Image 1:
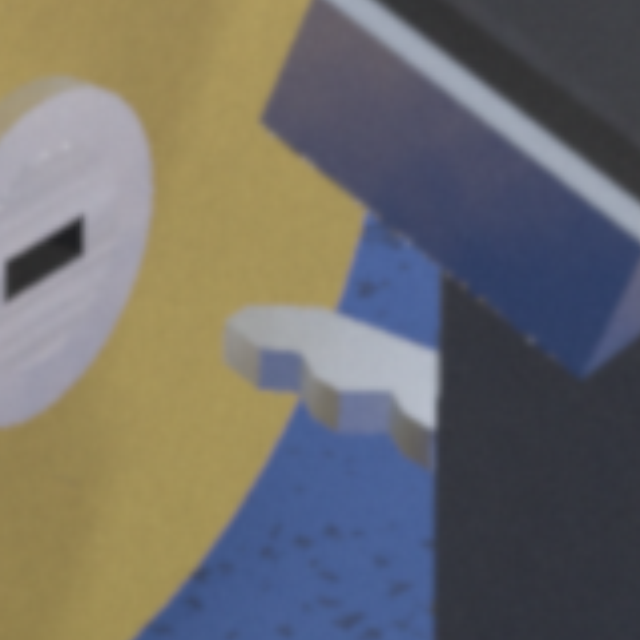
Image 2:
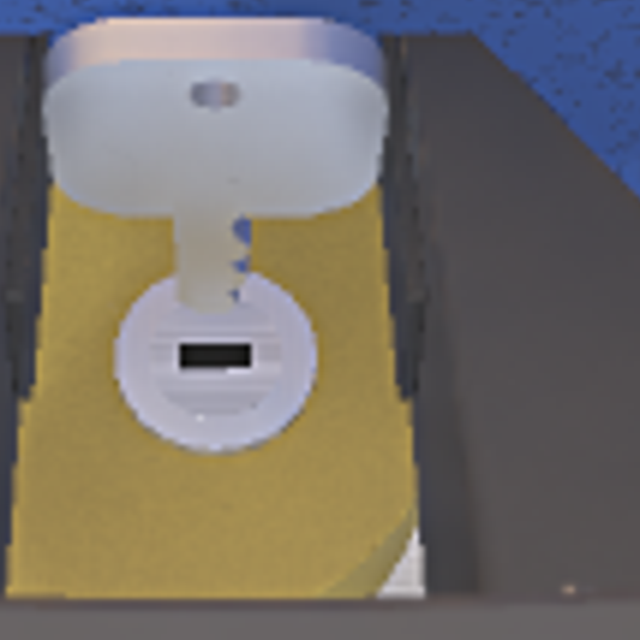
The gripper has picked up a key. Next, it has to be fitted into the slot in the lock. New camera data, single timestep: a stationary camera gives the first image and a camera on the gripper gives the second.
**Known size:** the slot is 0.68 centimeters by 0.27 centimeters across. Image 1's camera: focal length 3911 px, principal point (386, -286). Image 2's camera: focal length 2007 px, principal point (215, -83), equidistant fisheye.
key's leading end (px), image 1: (235, 334)
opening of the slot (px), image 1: (44, 257)
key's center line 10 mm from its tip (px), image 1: (395, 398)
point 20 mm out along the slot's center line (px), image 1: (353, 381)
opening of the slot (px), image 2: (215, 356)
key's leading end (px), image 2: (215, 302)
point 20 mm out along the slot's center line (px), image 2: (214, 268)
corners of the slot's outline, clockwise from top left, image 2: (179, 343), (252, 342), (252, 368), (179, 369)
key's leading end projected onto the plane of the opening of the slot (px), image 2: (216, 356)
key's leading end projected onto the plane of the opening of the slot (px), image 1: (44, 257)
